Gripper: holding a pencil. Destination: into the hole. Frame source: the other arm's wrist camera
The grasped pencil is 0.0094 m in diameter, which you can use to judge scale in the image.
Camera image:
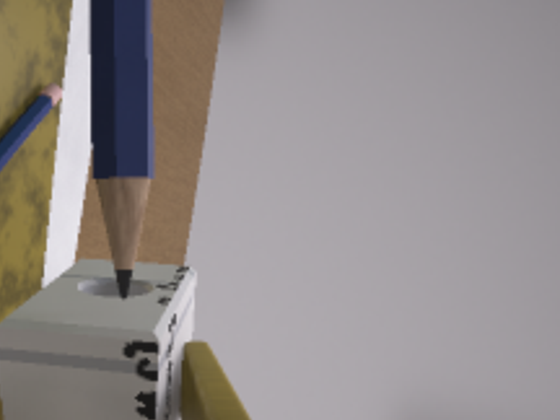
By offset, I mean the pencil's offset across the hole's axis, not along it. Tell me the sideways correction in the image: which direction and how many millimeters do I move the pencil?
Left, 1.3 mm

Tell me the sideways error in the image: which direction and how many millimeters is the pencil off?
Right, 1.3 mm

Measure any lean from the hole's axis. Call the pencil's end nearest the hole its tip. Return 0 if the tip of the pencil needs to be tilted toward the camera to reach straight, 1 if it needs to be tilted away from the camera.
1

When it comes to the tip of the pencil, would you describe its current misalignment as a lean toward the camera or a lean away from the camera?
Toward

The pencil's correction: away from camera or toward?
Away from the camera.

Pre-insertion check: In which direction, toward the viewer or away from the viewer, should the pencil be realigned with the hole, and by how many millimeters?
Away from the viewer, 15.4 mm

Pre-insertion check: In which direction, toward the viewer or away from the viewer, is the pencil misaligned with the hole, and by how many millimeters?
Toward the viewer, 15.4 mm
